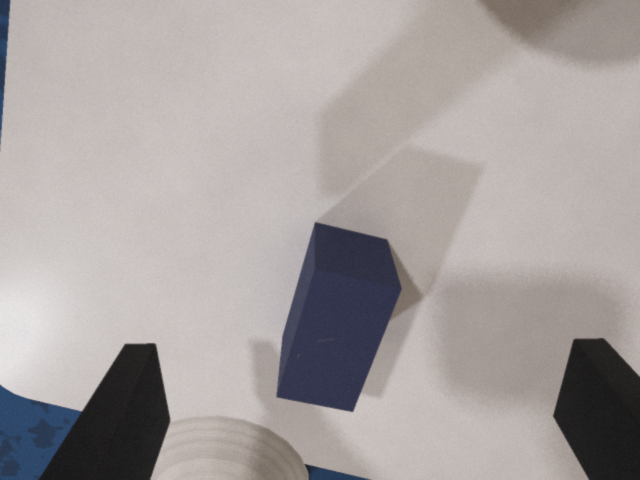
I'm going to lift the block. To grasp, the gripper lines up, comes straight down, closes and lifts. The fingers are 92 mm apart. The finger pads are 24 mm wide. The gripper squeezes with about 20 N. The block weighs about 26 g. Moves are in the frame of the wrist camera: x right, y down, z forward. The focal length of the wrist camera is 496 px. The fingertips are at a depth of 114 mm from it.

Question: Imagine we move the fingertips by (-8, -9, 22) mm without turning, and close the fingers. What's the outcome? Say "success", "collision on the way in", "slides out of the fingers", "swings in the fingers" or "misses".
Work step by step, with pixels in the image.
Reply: Open fingertips: (160, 328) and (494, 324)
Their height above the table: 25 mm
Way in: clear.
The fingers overlap it by 4 mm from their tips.
Width at the pads: 27 mm
Once gripped, the pads press on it head-on.
Weight: about 26 g
Center of mass: (333, 315), 4 mm horizontally from the middle of where it's gripped
The pads can hold that.
Answer: success
